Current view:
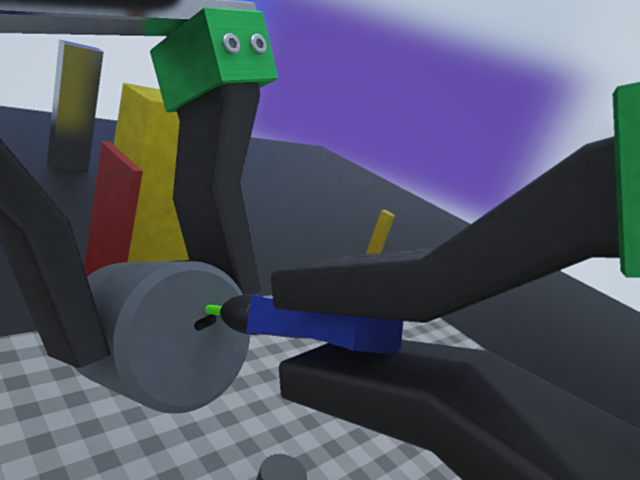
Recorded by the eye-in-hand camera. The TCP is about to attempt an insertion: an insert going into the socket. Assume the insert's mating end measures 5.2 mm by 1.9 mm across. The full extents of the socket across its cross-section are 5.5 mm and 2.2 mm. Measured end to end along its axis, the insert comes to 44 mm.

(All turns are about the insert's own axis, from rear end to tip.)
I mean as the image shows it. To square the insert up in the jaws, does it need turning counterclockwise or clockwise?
Counterclockwise
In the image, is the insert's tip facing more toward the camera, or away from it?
Away
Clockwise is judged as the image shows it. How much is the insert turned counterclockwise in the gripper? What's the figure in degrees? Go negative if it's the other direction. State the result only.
-18
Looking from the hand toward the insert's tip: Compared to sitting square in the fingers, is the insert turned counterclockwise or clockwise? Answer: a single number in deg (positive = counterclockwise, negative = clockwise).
-18
